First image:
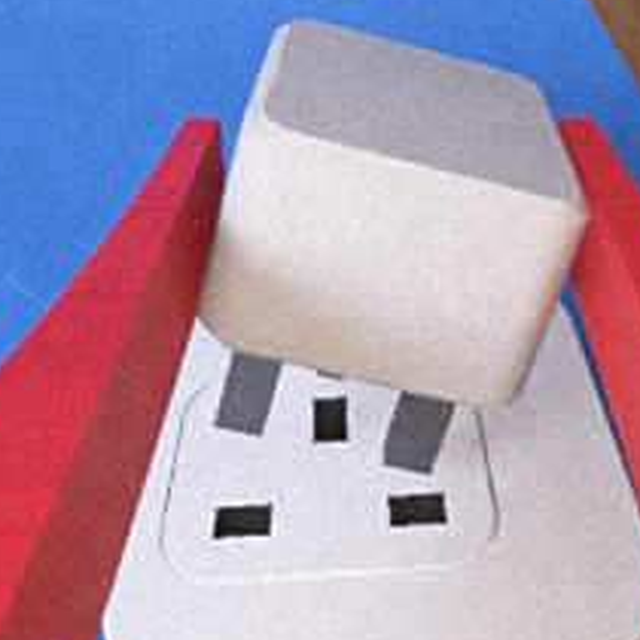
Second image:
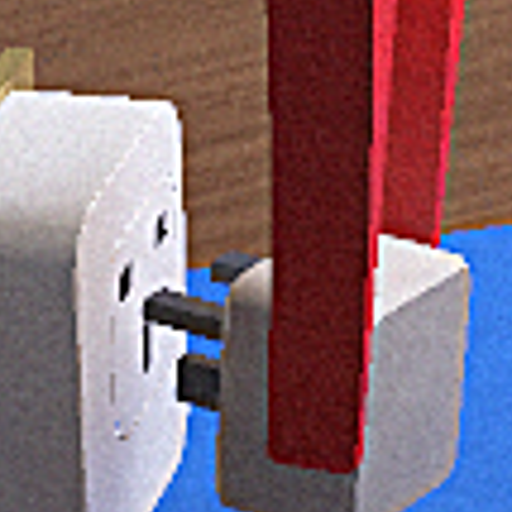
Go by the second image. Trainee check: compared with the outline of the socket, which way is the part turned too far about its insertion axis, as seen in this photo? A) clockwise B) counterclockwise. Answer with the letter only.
A

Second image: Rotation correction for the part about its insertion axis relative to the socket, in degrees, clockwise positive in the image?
-4

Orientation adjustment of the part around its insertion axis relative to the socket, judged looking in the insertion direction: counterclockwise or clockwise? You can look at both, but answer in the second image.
counterclockwise

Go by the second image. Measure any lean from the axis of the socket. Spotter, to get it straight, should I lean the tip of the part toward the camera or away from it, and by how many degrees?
Toward the camera, 15°

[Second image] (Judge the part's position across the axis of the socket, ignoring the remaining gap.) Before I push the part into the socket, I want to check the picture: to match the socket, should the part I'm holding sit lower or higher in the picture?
higher

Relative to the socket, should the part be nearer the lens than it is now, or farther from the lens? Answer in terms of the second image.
Nearer

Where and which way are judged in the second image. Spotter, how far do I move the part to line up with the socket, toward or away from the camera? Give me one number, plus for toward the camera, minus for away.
+2 mm

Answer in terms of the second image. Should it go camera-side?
Yes.

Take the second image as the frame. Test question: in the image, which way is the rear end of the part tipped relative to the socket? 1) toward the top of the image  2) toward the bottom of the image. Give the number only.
2

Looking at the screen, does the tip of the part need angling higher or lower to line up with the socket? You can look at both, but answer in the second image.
Lower

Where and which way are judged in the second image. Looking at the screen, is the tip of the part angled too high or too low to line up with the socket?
Too high
